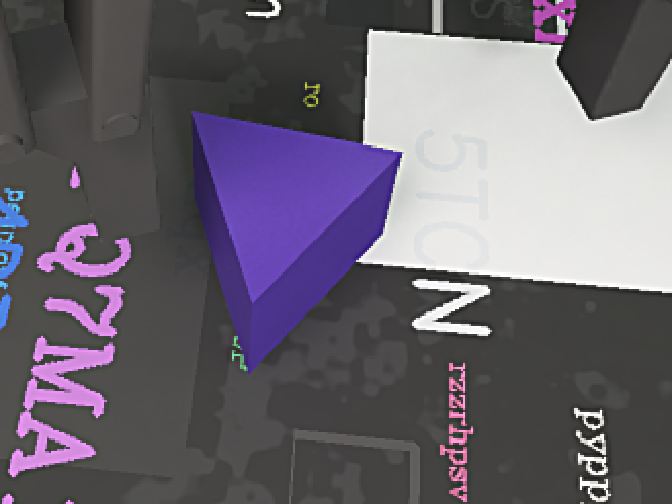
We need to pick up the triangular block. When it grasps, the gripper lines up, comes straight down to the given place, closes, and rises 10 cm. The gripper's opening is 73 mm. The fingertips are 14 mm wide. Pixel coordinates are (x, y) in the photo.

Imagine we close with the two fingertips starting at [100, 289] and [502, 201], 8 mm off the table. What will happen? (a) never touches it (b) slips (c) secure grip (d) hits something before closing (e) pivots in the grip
c
